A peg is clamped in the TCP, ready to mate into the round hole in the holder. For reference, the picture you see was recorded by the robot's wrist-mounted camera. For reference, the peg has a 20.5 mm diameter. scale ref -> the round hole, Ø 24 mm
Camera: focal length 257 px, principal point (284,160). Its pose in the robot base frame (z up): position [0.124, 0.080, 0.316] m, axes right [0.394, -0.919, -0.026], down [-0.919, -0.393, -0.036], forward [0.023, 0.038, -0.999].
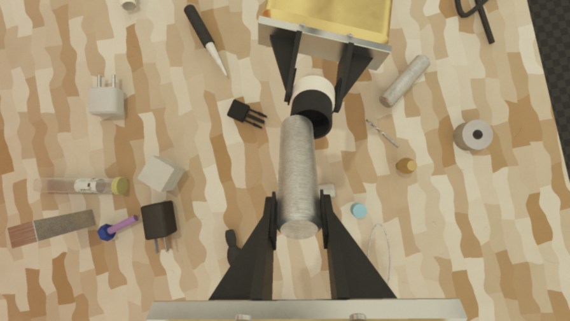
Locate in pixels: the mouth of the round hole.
(310,124)
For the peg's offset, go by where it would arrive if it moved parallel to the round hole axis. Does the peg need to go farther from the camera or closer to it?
Closer to the camera, by 1.7 mm.
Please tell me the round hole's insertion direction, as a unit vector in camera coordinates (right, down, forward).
[0.12, -0.77, 0.63]
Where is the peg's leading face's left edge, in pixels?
(283,125)
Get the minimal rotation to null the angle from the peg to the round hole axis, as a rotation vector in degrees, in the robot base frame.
[-2, -7, -5]
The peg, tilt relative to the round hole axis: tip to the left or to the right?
Left
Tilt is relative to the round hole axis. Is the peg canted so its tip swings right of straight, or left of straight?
Left
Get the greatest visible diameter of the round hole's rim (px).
38
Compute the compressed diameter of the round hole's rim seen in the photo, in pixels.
28
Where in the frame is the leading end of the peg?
(296,126)
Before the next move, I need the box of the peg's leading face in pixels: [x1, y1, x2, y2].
[283, 115, 309, 136]
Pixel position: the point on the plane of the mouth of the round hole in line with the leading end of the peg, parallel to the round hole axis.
(296,125)
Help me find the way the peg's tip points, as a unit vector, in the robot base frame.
[0.67, 0.29, -0.68]
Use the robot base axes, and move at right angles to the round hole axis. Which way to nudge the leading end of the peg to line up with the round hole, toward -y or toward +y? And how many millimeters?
7.9 mm -y
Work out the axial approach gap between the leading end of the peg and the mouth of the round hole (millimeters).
1.4
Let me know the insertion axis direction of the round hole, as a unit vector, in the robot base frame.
[0.77, 0.21, -0.60]
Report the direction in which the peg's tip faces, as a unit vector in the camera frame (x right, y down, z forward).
[0.02, -0.71, 0.71]
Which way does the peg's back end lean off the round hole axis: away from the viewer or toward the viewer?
Toward
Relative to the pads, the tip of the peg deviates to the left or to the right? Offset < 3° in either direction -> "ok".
ok
